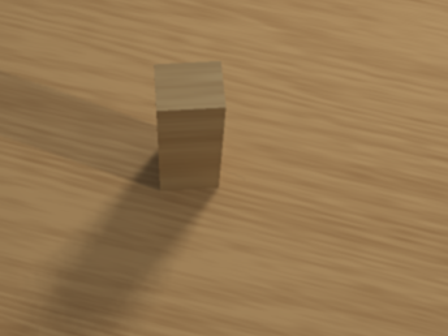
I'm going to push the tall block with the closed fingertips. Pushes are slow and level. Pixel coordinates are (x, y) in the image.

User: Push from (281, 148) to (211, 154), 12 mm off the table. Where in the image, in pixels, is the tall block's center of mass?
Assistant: (188, 130)

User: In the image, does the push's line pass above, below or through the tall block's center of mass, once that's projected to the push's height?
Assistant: Through it

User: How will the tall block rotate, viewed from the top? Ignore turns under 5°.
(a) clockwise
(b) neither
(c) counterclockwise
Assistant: b
